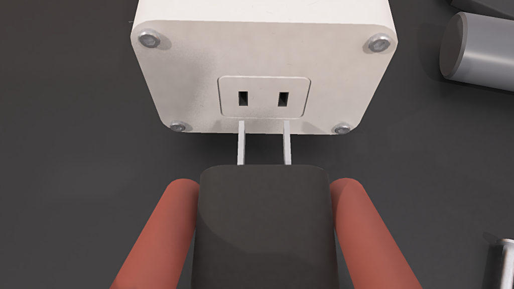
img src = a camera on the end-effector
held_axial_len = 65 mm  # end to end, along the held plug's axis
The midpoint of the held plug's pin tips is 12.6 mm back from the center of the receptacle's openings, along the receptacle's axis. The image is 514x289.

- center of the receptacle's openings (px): (263, 99)
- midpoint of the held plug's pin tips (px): (264, 125)
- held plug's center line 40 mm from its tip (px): (264, 268)
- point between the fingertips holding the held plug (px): (264, 195)
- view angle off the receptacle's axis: 54°
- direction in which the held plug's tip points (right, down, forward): [0.01, -0.87, 0.49]
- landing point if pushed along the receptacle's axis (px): (263, 90)
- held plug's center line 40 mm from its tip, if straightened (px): (264, 268)
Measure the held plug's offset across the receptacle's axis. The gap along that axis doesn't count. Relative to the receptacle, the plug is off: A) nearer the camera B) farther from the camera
A
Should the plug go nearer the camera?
No
